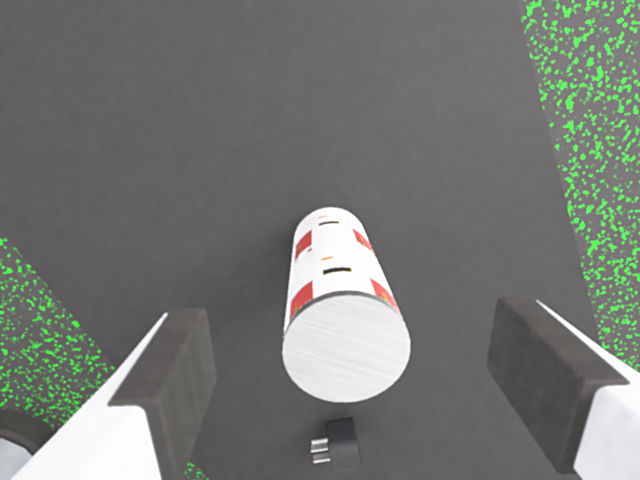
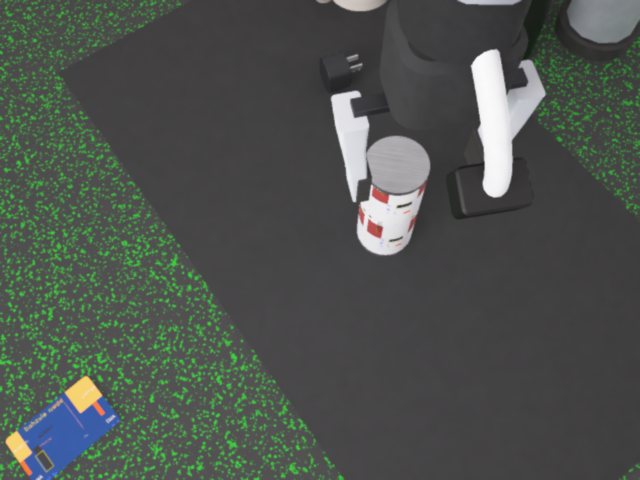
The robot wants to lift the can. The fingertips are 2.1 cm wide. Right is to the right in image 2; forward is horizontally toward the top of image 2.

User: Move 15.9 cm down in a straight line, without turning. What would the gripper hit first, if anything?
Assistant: The can
